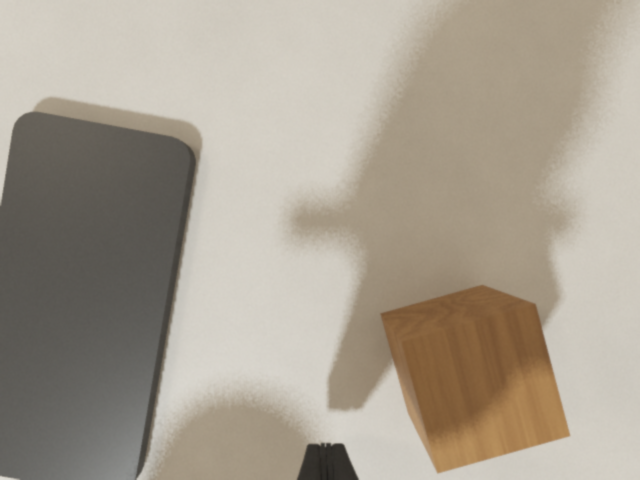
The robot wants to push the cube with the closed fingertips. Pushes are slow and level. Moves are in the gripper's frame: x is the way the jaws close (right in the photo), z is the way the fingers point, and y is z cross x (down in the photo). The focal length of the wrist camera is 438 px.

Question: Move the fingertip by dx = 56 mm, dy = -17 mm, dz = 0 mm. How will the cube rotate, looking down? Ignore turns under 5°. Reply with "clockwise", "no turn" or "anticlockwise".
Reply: anticlockwise

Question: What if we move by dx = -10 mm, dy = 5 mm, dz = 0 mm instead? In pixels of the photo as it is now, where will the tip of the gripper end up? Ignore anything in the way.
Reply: (298, 473)
